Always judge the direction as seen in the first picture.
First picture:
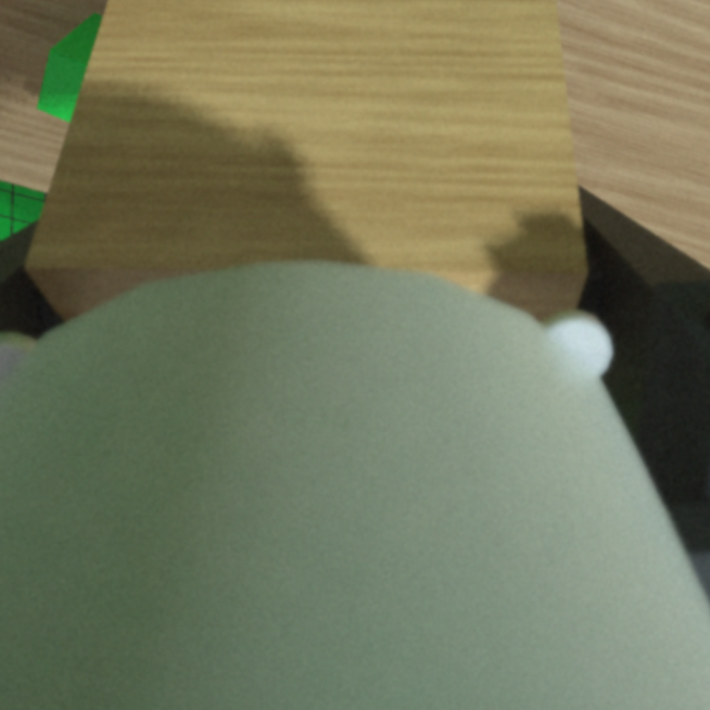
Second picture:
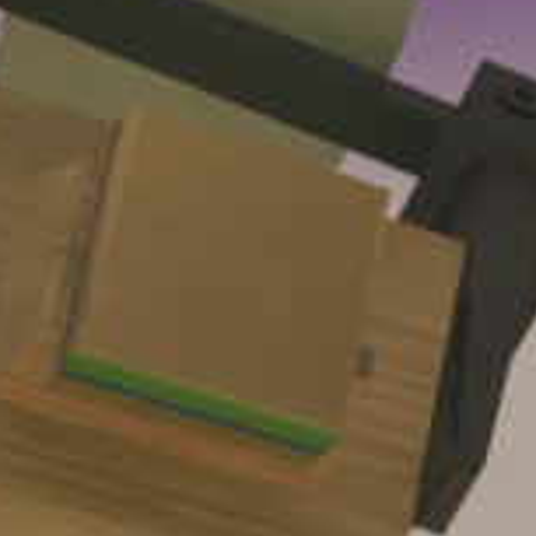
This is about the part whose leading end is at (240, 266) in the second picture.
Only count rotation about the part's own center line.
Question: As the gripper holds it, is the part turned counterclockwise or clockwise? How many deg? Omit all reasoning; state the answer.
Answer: 4° clockwise
